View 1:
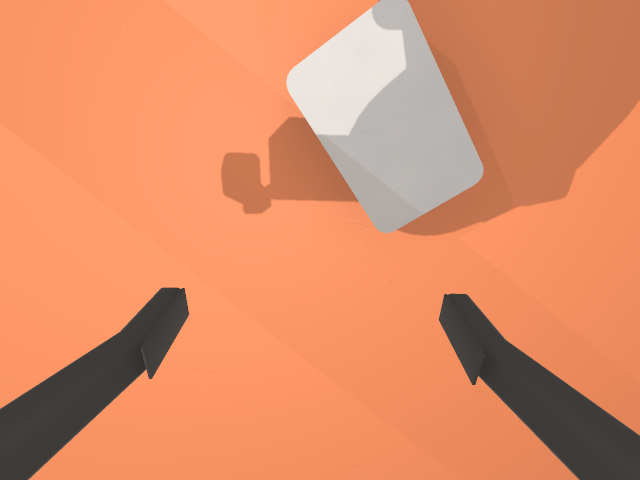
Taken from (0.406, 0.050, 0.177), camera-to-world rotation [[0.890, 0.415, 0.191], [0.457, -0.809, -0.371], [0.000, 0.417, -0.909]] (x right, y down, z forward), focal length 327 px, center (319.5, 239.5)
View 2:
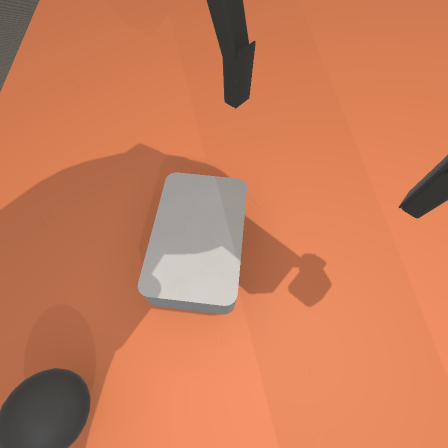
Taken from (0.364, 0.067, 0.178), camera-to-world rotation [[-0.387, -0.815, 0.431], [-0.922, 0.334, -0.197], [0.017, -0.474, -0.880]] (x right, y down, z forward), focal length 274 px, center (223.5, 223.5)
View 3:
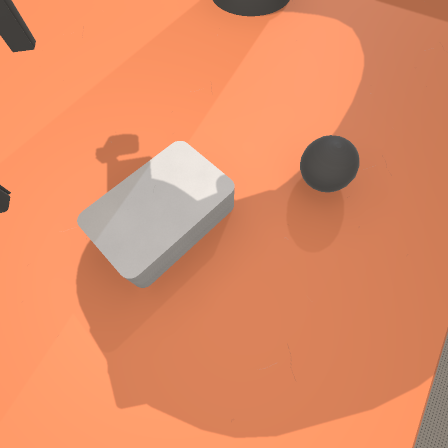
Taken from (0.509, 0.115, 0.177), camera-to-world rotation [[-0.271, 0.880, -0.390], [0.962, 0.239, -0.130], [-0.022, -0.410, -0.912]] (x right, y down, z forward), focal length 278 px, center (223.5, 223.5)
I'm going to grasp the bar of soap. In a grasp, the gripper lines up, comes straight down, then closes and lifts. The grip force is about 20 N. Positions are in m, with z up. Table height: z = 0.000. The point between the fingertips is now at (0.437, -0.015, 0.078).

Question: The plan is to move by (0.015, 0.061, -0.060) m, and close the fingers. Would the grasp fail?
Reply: No

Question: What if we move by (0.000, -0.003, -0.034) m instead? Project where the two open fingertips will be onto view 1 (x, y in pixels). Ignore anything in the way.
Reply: (212, 263) and (412, 267)

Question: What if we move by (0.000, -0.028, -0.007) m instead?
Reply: (173, 339) and (396, 344)

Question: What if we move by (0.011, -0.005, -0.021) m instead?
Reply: (225, 291) and (438, 295)

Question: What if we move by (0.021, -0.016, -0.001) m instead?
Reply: (227, 348) and (460, 353)

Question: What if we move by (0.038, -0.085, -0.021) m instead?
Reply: (221, 420) and (392, 423)

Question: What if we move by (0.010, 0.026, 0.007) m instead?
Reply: (233, 267) and (521, 273)

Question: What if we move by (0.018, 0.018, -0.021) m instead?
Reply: (261, 255) and (485, 260)
